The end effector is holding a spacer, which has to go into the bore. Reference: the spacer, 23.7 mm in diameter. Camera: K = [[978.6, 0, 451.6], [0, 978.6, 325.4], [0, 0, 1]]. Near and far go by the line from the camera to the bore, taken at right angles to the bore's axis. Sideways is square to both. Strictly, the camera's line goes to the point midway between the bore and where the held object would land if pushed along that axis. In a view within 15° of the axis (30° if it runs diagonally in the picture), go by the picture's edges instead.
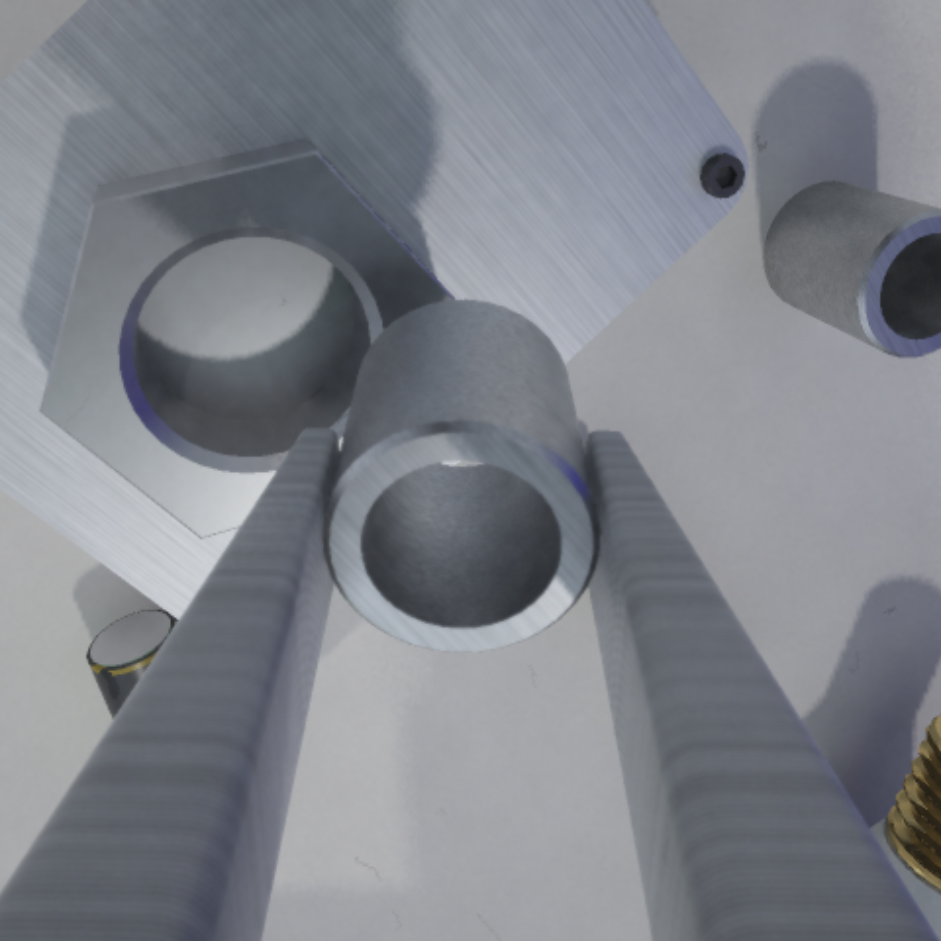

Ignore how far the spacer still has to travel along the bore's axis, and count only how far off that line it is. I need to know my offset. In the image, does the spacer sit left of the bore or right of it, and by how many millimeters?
Right of it, 19.5 mm
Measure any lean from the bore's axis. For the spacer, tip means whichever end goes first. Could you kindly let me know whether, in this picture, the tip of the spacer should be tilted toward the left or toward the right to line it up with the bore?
The tip should be tilted toward the left.
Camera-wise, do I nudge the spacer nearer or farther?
nearer
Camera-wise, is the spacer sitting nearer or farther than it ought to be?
farther
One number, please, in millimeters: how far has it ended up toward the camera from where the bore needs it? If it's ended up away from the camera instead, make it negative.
-8.2 mm
